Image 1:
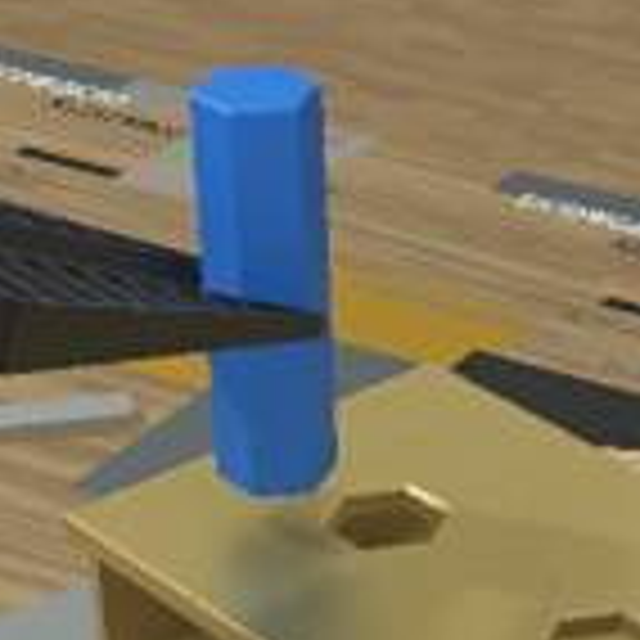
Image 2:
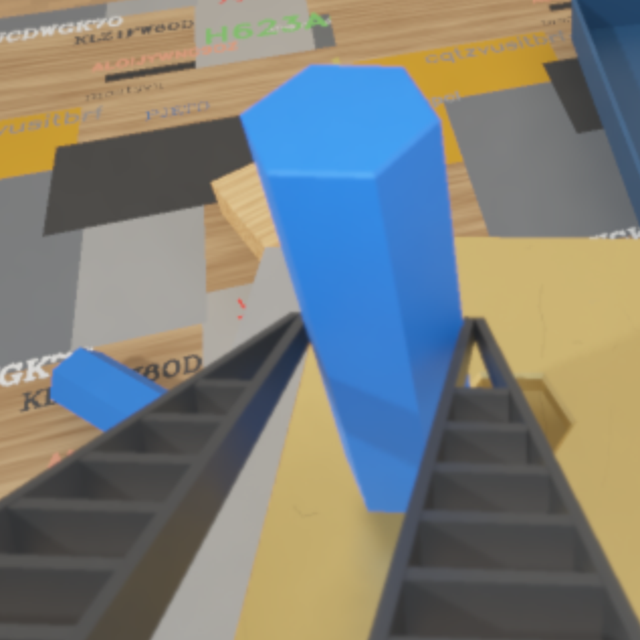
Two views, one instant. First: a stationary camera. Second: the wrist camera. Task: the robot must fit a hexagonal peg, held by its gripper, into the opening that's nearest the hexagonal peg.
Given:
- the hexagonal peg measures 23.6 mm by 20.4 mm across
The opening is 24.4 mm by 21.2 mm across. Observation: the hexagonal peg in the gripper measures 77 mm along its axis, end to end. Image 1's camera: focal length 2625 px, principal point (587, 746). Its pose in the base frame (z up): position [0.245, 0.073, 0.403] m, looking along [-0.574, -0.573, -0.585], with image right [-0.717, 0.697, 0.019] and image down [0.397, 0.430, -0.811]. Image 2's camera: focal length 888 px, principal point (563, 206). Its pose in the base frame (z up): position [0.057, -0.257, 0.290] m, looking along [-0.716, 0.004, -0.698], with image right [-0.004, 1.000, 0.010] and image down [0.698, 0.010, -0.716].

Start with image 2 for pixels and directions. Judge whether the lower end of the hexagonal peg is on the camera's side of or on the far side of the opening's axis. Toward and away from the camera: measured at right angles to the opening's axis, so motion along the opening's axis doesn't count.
camera's side

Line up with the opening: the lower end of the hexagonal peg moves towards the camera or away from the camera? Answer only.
away

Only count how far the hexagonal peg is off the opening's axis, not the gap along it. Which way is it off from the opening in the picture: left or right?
Left

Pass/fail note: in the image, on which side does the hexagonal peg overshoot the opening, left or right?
Left

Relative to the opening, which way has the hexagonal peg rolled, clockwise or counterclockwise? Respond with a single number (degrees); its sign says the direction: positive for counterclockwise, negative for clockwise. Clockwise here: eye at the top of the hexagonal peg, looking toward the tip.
-1

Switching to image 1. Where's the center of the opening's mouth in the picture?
(385, 516)

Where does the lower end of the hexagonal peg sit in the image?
(277, 470)

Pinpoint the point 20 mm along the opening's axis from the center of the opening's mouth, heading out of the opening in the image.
(382, 425)

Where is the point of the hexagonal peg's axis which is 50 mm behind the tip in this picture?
(264, 231)

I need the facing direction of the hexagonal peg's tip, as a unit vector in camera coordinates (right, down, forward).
[-0.02, 0.81, 0.59]

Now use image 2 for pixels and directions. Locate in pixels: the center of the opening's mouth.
(509, 421)

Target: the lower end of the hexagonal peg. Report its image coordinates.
(412, 459)

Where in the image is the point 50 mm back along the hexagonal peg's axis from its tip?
(372, 271)

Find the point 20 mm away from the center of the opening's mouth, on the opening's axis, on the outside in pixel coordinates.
(505, 359)

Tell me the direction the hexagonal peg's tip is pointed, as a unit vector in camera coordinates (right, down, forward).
[-0.01, 0.72, 0.70]

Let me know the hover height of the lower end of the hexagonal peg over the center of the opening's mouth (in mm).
8.3 mm

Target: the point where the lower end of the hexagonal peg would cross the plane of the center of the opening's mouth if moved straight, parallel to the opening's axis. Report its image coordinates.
(417, 482)

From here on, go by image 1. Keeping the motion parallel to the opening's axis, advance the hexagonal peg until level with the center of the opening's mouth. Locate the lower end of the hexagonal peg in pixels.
(279, 507)

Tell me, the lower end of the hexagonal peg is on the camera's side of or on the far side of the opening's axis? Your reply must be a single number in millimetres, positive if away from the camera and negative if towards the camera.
4.6

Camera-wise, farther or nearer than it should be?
Farther
